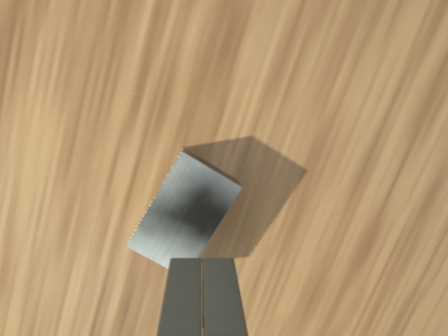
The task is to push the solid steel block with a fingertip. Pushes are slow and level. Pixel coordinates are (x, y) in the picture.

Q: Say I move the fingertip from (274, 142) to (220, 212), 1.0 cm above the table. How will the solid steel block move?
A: It slides, and turns clockwise by about 30° (seen from above).
